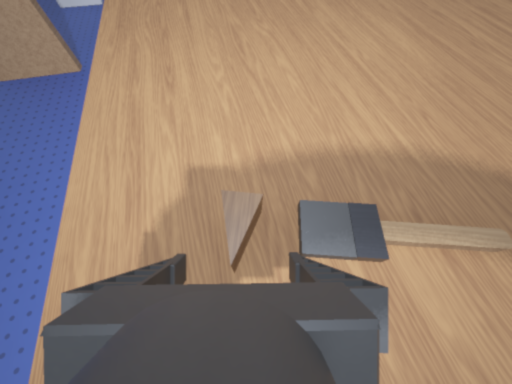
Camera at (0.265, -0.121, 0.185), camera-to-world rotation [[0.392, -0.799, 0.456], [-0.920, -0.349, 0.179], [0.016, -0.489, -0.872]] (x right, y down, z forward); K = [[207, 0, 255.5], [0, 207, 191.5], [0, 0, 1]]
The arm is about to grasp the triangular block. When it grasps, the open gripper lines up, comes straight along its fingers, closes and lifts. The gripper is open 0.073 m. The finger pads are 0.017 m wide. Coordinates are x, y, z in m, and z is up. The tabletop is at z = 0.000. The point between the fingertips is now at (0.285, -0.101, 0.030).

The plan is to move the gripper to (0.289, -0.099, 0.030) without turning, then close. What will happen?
It's held firmly, and lifts cleanly.
